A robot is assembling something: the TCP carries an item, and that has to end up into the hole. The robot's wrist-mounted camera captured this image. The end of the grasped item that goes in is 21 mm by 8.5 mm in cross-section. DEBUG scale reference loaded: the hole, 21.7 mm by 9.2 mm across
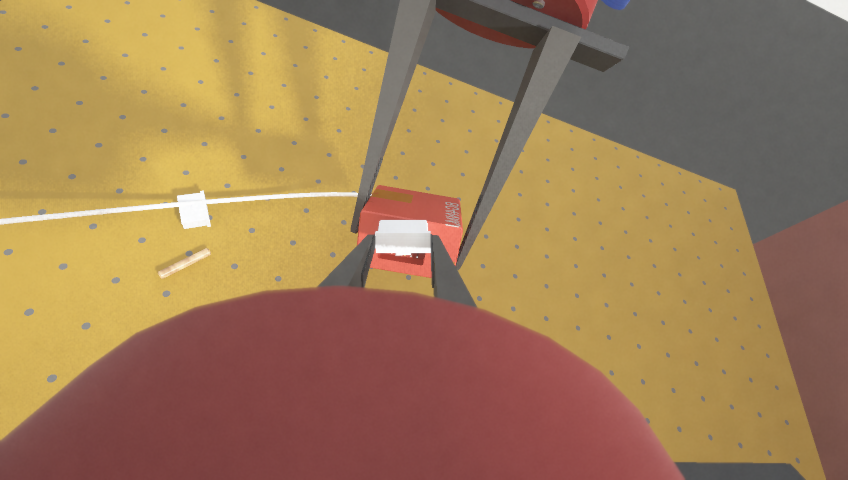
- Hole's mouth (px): [401, 253]
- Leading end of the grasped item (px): [403, 228]
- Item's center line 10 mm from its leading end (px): [403, 237]
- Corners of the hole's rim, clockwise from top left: [379, 239], [426, 247], [423, 265], [377, 257]
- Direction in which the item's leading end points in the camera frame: [-0.04, -0.40, 0.91]
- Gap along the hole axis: 1 mm
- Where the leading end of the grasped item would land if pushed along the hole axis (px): [403, 227]
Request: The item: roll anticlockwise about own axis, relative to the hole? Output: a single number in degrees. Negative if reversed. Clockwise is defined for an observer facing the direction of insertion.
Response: 9
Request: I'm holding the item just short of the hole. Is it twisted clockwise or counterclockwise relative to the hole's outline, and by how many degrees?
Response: Counterclockwise, 9 degrees.
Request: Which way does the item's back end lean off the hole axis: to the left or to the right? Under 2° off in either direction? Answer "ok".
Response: Right
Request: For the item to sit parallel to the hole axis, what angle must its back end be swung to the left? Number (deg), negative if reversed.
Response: 6
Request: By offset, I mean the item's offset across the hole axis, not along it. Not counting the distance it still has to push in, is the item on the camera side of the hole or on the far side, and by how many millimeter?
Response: On the camera side, 12 mm.
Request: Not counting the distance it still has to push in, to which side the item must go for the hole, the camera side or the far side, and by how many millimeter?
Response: To the far side, 12 mm.
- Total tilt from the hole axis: 6°
